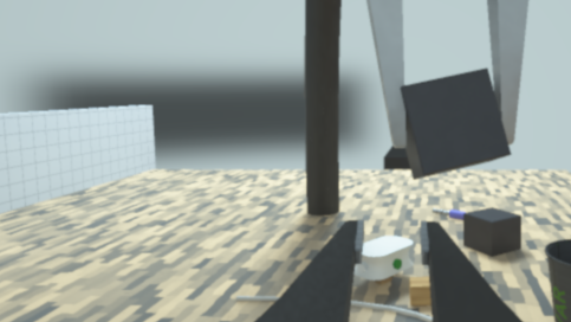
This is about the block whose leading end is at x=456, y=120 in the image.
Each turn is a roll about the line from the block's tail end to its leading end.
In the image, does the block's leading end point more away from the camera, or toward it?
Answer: Toward
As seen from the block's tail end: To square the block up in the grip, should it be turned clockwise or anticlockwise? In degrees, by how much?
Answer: Anticlockwise, 12°
